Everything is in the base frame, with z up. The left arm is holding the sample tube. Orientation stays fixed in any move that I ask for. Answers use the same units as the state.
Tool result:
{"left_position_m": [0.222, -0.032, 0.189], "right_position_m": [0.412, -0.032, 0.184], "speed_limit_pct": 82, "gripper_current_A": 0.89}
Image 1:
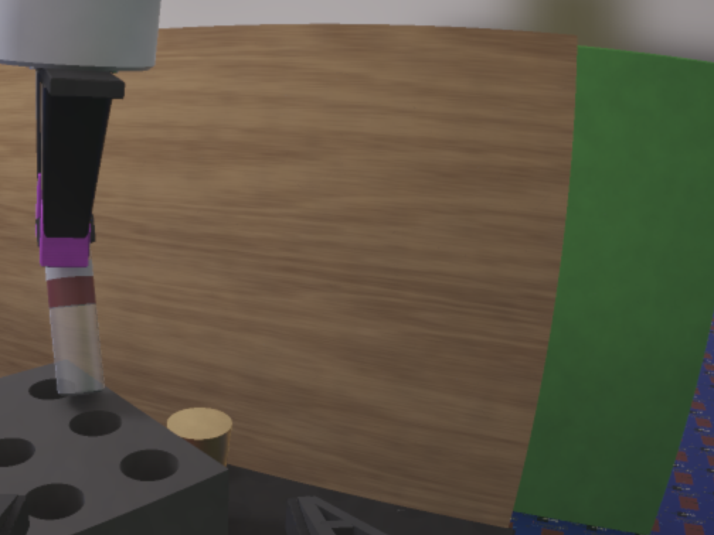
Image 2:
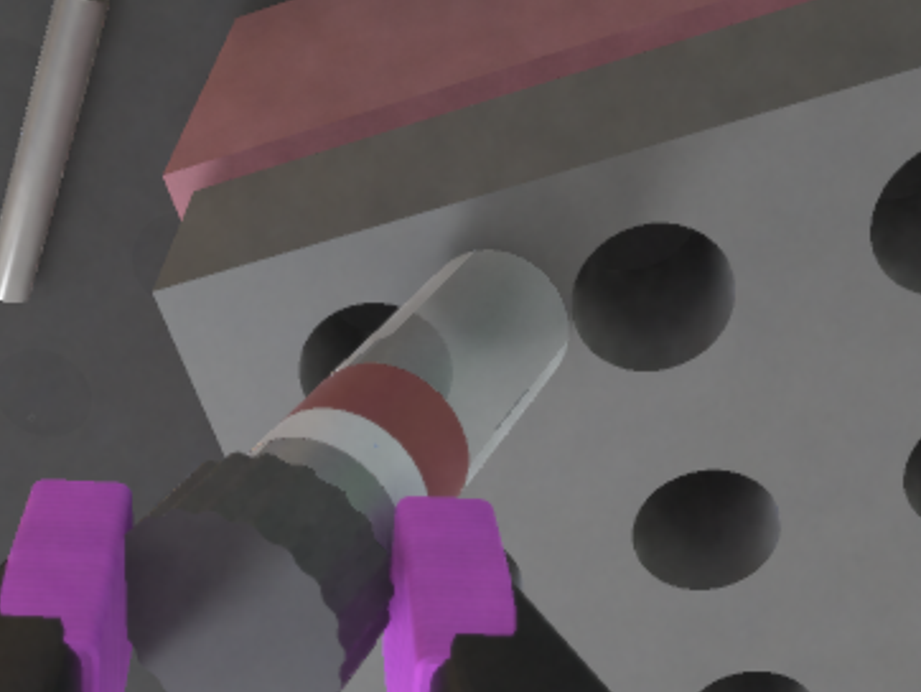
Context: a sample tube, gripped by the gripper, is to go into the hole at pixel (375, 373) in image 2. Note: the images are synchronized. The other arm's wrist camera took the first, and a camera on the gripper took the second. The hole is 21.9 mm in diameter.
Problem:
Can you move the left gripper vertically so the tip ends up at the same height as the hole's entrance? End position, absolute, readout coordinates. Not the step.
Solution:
[0.222, -0.032, 0.185]

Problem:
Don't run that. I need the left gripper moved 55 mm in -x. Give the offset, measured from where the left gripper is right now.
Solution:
[-0.055, 0.000, 0.000]
